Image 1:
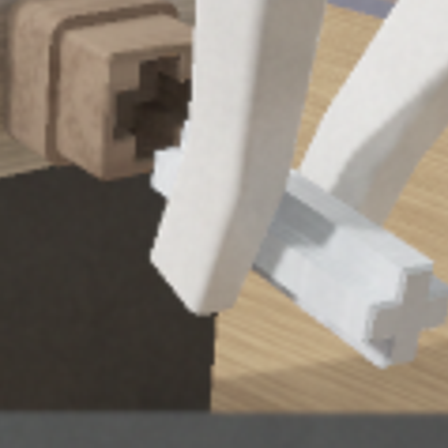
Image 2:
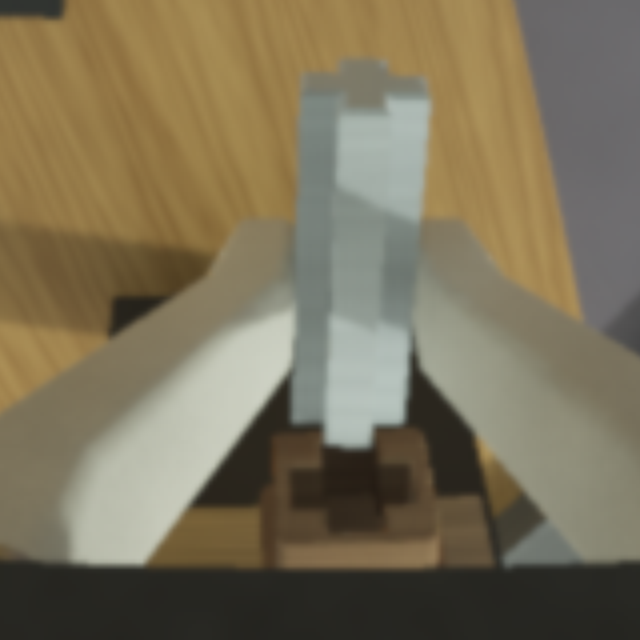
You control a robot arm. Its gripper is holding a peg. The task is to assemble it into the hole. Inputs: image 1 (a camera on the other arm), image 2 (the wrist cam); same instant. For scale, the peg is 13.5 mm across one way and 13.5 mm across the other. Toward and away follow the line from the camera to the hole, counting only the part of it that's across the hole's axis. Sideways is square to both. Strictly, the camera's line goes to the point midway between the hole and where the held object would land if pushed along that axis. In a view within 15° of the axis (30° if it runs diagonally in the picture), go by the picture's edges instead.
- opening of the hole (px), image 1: (159, 109)
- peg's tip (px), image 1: (190, 161)
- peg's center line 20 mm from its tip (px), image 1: (279, 224)
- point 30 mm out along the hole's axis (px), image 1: (299, 187)
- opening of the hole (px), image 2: (352, 483)
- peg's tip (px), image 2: (346, 412)
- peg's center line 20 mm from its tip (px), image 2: (354, 278)
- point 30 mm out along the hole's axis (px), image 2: (355, 294)
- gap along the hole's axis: 7 mm
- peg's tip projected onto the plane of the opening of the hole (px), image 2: (346, 453)
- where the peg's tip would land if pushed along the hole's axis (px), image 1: (159, 142)
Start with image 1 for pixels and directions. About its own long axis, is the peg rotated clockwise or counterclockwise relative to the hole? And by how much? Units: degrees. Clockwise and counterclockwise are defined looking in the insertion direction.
clockwise, 3°
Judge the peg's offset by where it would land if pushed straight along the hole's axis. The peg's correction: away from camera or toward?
Toward the camera.
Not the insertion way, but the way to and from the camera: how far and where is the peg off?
3 mm too far from the camera
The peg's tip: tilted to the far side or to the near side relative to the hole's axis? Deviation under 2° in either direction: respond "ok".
ok
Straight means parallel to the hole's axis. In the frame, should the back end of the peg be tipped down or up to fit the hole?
up
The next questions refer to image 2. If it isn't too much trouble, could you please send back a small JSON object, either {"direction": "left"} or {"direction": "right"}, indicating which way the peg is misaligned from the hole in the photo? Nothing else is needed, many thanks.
{"direction": "left"}
